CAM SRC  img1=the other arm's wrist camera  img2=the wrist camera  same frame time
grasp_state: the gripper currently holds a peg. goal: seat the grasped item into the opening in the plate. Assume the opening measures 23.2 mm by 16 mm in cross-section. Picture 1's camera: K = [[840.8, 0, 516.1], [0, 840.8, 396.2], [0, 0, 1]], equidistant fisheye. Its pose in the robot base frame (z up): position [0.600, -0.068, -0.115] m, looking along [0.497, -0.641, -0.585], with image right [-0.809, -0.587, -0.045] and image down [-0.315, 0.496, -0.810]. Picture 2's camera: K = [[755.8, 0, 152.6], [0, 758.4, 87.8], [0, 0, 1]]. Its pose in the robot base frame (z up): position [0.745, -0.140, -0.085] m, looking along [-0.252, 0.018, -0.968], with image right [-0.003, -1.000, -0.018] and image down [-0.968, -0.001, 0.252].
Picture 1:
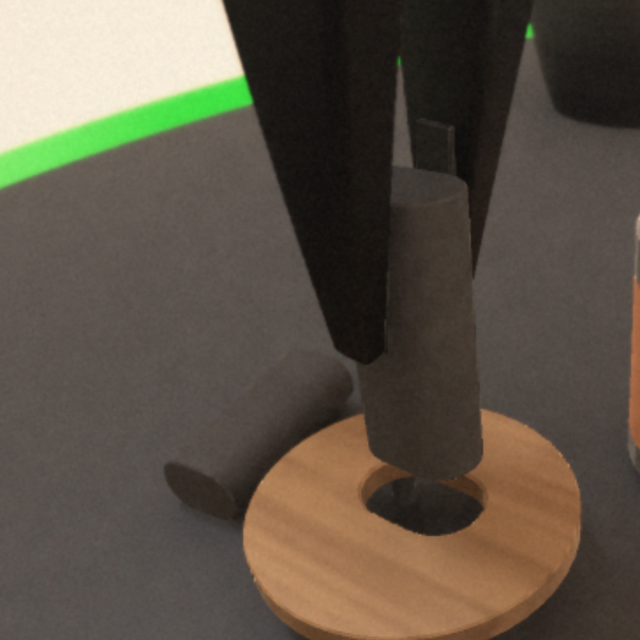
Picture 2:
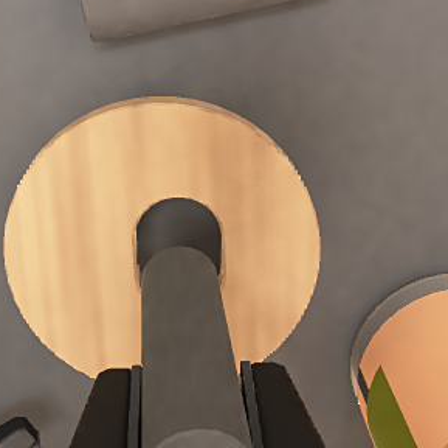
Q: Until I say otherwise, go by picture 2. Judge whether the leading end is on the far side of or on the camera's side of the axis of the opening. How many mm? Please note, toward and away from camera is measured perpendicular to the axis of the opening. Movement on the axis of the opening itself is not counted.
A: Far side, 2 mm
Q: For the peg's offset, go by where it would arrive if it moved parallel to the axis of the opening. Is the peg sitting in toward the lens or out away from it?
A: out
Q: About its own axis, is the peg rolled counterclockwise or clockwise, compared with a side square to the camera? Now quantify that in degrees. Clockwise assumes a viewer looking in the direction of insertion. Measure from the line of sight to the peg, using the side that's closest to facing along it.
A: Clockwise, 2 degrees
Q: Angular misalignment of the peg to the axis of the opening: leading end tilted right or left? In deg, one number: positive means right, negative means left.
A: -2
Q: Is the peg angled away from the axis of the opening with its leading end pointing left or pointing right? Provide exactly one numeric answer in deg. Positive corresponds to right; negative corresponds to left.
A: -2
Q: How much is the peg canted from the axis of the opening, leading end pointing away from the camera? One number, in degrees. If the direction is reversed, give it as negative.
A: 0
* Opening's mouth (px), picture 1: (421, 493)
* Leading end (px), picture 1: (425, 449)
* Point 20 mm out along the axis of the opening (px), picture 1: (407, 400)
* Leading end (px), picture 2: (180, 299)
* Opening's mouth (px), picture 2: (179, 257)
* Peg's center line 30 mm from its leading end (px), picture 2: (192, 416)
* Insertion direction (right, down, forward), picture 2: [0.02, -0.25, 0.97]
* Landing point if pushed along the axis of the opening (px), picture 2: (179, 268)
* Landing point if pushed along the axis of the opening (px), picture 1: (432, 498)
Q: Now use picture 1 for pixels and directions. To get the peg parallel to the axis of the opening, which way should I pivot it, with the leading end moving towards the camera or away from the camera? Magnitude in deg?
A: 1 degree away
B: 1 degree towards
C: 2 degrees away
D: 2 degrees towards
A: C
